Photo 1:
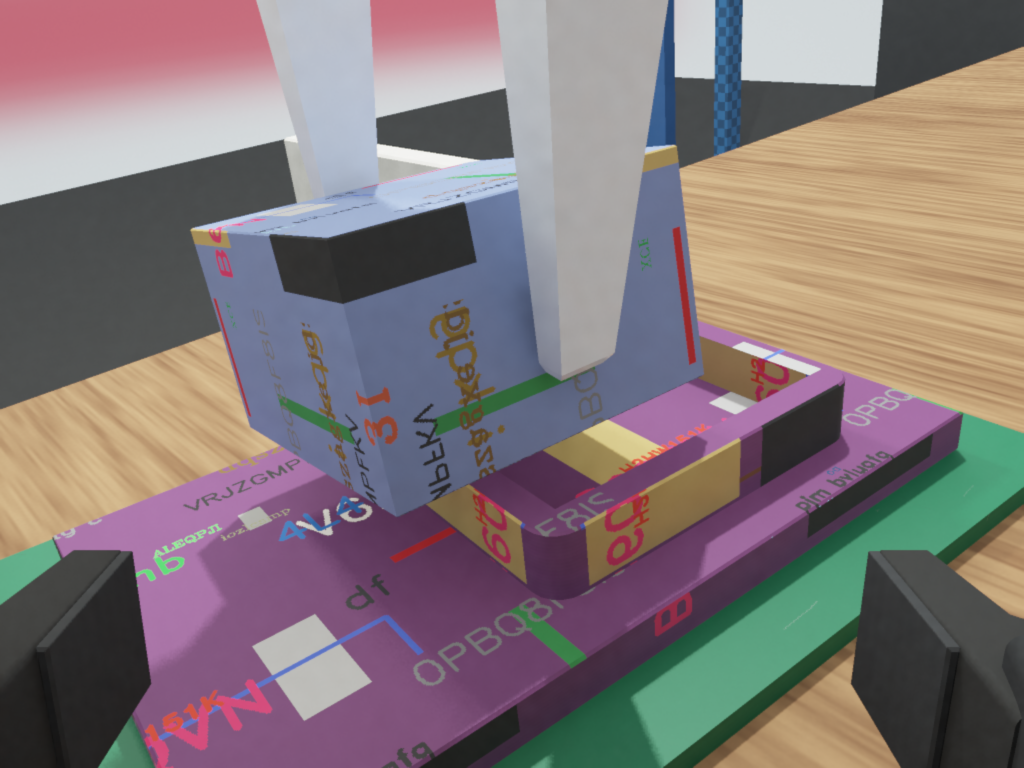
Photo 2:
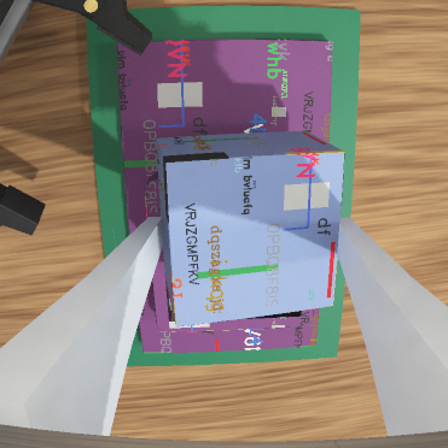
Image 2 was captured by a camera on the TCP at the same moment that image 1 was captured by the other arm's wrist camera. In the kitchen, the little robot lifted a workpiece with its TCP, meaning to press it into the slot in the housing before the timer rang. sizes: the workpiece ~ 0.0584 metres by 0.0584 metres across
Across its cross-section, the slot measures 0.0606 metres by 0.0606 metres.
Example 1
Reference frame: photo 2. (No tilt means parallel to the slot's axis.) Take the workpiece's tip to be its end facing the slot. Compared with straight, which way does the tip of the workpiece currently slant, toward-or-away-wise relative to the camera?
Toward the camera

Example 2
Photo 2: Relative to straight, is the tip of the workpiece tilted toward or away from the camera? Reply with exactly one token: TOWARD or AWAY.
TOWARD

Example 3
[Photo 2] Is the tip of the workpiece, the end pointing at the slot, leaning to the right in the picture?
No

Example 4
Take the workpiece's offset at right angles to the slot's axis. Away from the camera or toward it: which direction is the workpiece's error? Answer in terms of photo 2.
Toward the camera.

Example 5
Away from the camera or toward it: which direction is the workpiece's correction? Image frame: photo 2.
Away from the camera.

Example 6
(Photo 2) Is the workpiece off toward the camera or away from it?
toward
